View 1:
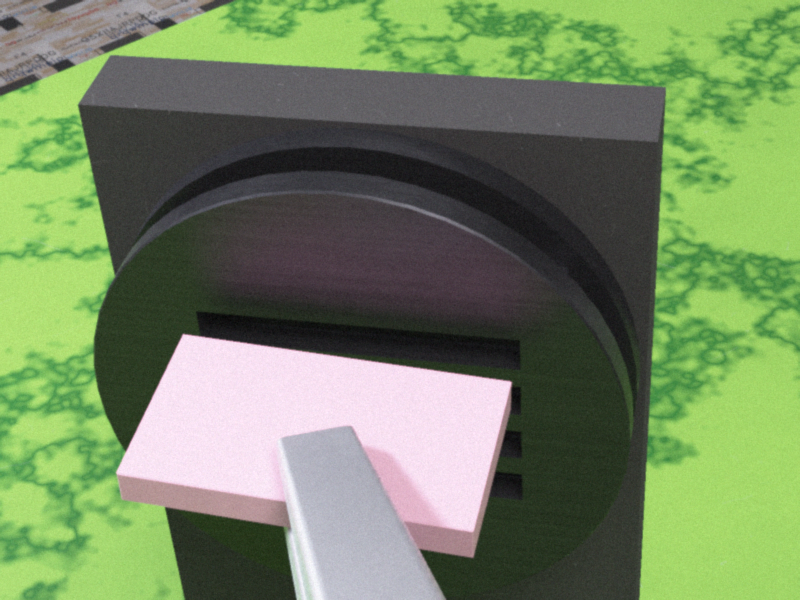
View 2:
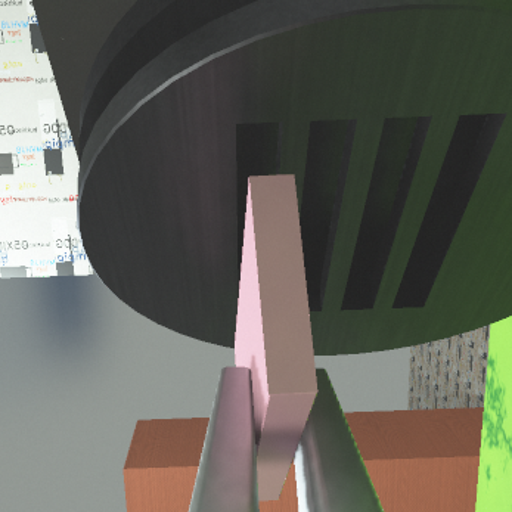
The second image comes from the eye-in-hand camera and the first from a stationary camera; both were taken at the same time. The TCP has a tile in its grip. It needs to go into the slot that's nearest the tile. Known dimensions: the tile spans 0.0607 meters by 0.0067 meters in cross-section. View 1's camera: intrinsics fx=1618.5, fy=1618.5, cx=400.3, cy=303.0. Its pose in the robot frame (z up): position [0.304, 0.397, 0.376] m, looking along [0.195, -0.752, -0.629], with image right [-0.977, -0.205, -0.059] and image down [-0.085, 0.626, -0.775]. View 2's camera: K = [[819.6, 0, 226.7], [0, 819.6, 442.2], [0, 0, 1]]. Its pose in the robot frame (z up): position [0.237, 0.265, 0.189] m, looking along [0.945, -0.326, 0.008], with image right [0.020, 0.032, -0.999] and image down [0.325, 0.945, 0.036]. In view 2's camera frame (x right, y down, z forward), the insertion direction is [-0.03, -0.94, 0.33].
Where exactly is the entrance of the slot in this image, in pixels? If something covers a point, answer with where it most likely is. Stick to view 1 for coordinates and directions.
(356, 340)
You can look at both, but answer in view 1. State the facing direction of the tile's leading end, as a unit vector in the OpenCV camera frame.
[0.22, -0.65, 0.72]
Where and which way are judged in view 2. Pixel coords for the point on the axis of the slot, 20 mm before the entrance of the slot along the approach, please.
(261, 332)
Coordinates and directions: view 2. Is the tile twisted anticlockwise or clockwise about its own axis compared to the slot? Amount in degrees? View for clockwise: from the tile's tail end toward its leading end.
Clockwise, 3°
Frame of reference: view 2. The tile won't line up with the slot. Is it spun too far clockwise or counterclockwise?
It's spun 3° too far clockwise.
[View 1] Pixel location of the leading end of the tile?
(345, 370)
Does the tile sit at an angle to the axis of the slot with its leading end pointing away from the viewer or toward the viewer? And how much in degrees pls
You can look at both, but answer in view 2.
Toward, 1°
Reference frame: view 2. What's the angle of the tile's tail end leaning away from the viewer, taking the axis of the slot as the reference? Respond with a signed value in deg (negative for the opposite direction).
1
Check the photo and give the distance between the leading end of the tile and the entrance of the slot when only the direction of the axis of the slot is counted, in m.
0.0085 m
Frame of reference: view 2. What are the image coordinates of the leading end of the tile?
(258, 276)
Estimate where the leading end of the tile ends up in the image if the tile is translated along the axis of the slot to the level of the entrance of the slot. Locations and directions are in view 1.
(356, 340)
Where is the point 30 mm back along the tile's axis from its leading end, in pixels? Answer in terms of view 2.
(272, 430)
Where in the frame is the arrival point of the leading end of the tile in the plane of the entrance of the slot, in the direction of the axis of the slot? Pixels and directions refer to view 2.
(256, 236)
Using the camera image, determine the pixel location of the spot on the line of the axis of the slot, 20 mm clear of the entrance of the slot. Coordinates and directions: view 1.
(330, 413)
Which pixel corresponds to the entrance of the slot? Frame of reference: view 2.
(256, 236)
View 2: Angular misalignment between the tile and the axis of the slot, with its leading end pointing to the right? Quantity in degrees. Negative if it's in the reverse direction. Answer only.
-2
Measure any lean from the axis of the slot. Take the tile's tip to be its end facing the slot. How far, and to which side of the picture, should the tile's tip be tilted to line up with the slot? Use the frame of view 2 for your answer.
2° to the right
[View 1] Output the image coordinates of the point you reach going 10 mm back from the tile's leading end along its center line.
(331, 409)
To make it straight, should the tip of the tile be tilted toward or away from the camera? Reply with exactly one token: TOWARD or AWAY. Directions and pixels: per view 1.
AWAY
